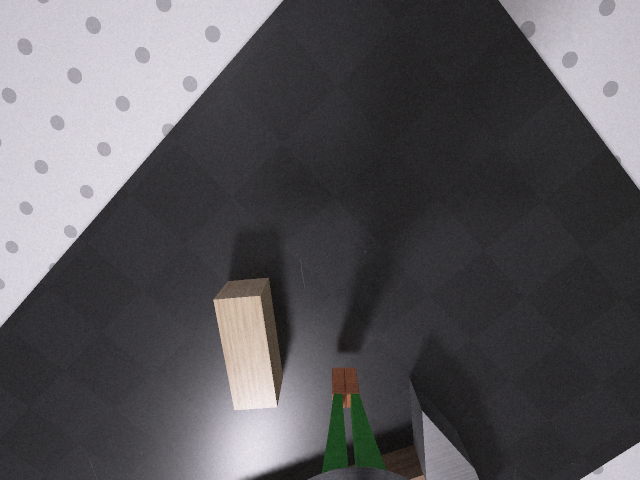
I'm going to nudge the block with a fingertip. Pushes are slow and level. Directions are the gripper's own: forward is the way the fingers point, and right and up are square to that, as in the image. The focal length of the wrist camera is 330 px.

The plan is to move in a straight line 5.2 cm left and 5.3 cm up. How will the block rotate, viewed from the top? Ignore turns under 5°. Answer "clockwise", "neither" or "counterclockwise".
counterclockwise

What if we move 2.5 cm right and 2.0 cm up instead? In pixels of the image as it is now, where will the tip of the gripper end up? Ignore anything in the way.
[391, 341]

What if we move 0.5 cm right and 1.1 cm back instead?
[353, 386]

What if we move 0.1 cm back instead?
[343, 374]

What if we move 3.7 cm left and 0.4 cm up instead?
[278, 367]

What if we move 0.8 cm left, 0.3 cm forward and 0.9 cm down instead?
[328, 384]
